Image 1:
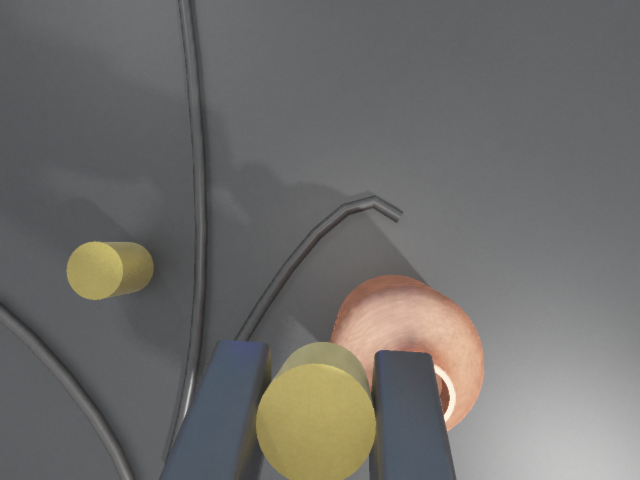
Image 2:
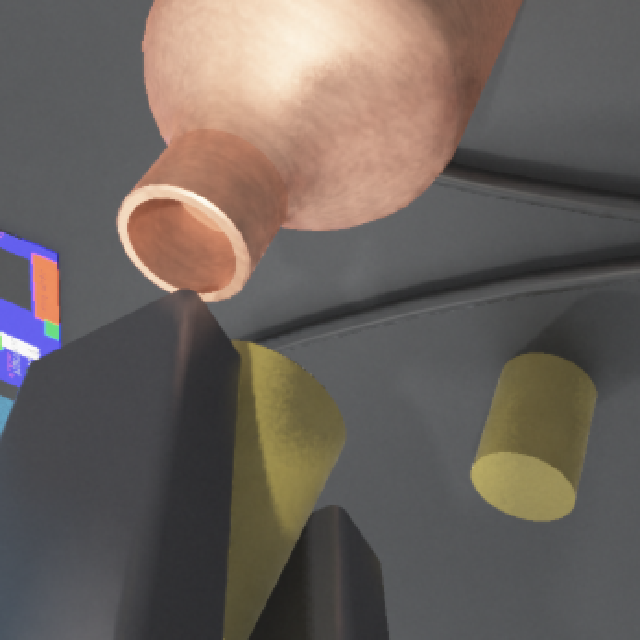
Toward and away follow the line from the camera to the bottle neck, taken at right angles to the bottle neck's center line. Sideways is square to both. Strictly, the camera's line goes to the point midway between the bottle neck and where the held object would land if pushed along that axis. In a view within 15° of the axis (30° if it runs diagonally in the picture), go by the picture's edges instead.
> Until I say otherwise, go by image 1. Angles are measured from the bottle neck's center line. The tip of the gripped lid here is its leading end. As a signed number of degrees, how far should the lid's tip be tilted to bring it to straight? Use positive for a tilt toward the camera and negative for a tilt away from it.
+3°

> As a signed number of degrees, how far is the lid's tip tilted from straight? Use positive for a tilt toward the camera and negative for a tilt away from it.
-3°

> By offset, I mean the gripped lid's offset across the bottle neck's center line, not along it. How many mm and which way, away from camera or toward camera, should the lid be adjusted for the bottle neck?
4.9 mm away from the camera.

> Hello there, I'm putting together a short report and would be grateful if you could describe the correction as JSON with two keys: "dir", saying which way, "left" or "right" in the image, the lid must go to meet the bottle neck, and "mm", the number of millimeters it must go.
{"dir": "right", "mm": 23.5}

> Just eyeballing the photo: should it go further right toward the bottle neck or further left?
It should go further right.

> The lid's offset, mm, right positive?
-23.5 mm
